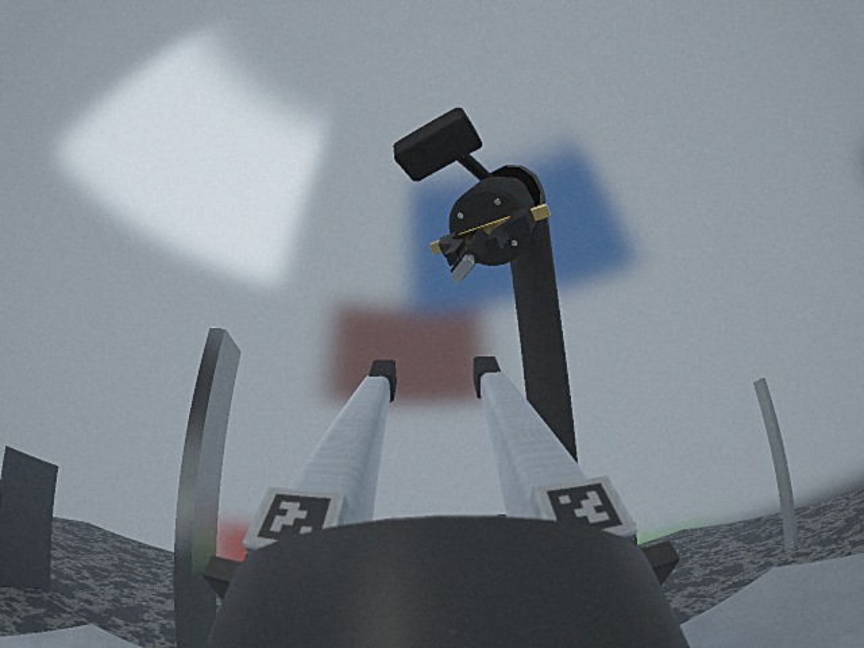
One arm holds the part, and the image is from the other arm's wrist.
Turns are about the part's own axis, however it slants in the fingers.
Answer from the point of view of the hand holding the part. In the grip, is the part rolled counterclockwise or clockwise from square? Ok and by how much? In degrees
clockwise, 31°

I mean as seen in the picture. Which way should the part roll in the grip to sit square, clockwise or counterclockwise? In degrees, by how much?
clockwise, 31°
